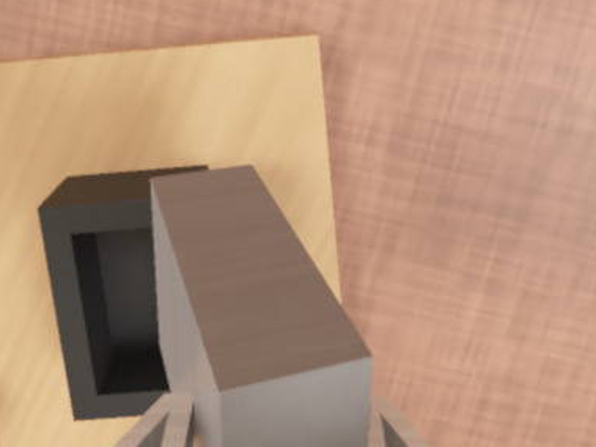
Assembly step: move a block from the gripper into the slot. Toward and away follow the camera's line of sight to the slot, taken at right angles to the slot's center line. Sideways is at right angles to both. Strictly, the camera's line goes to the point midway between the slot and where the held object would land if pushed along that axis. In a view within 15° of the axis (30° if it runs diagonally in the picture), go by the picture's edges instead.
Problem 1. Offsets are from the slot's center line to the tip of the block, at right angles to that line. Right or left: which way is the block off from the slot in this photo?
It's off to the right.

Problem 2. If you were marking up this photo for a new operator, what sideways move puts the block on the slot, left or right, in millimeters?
Left, 10 mm

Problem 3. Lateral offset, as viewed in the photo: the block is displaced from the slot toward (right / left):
Right

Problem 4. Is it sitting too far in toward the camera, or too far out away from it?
Too far in toward the camera

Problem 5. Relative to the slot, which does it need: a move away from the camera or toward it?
away

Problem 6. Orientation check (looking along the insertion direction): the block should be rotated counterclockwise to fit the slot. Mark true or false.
True

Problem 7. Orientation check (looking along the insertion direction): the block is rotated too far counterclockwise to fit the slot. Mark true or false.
False

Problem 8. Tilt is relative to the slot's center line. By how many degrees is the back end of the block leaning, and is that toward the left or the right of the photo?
21°, toward the right.

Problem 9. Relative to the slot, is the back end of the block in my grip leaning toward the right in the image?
Yes
